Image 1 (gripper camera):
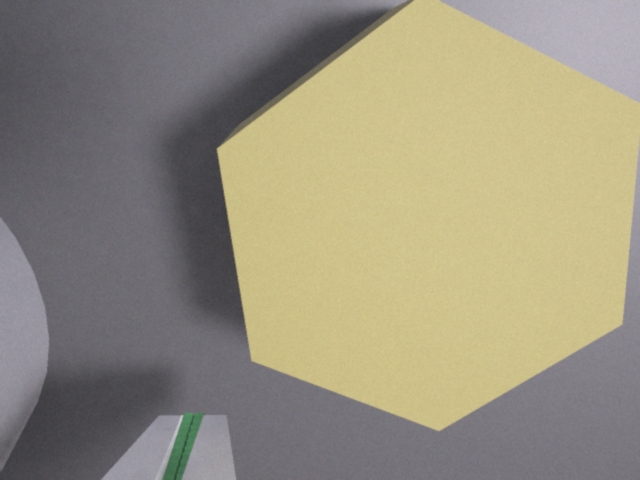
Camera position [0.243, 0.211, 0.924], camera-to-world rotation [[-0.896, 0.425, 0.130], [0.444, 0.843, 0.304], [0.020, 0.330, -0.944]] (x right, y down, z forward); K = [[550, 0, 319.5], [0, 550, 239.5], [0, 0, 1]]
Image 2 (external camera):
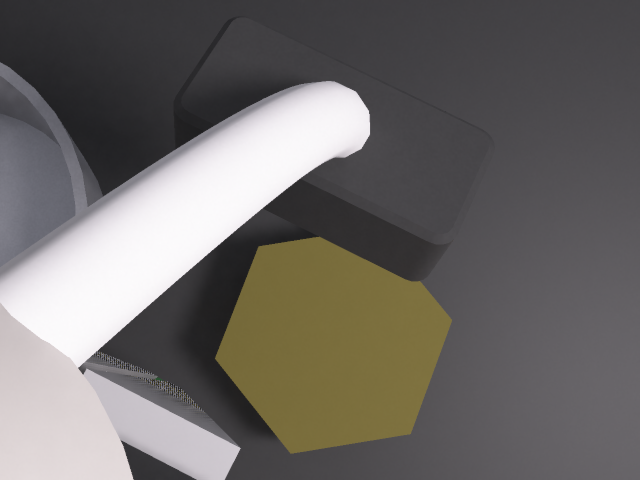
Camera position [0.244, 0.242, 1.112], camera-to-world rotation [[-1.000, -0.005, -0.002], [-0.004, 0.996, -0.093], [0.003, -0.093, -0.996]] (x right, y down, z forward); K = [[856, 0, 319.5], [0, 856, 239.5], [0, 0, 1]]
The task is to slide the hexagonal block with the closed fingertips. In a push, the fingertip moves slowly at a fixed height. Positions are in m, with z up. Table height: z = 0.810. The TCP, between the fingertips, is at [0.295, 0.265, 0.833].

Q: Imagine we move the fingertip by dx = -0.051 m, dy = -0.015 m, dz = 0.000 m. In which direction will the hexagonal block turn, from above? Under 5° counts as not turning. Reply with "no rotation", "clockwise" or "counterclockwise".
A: no rotation
